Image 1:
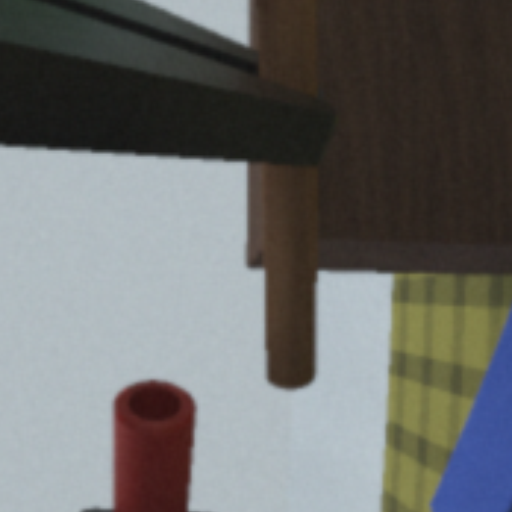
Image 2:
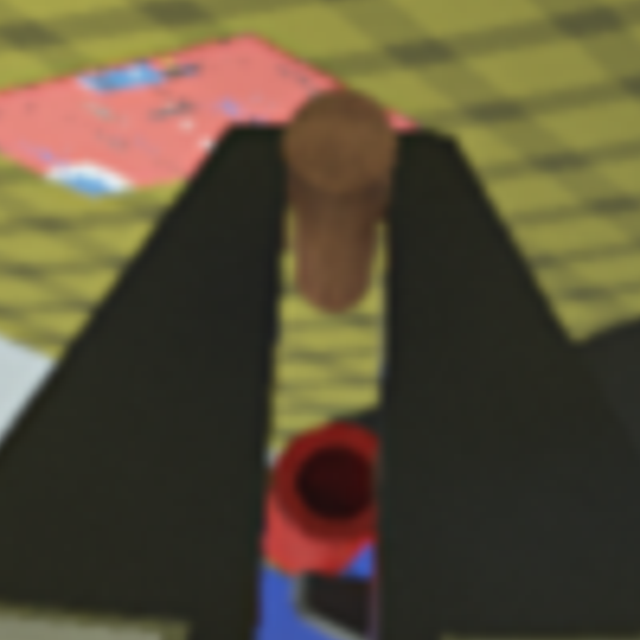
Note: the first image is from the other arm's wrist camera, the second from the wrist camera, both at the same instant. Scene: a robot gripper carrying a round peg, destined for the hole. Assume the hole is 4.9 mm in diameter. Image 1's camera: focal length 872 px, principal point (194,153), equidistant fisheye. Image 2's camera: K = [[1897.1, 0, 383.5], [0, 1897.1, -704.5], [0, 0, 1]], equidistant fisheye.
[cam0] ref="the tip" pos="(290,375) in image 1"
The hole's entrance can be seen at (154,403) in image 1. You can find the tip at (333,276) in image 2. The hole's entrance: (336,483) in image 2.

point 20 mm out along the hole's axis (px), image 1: (163,211)
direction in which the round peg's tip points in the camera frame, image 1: [0.05, 0.94, 0.35]
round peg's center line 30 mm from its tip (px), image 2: (338,173)
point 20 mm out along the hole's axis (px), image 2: (371,423)
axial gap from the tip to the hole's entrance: 2.8 mm
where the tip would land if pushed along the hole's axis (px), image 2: (329,288)
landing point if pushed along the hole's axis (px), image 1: (287,398)
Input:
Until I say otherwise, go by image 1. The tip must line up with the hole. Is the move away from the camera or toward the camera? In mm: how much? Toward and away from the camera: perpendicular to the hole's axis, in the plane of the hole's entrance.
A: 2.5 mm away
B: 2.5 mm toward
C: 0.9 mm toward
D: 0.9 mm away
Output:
B
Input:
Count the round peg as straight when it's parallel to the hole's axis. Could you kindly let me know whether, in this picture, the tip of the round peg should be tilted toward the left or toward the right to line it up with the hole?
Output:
The tip should be tilted toward the left.
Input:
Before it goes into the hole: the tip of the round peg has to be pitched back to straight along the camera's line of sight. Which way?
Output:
Away from the lens
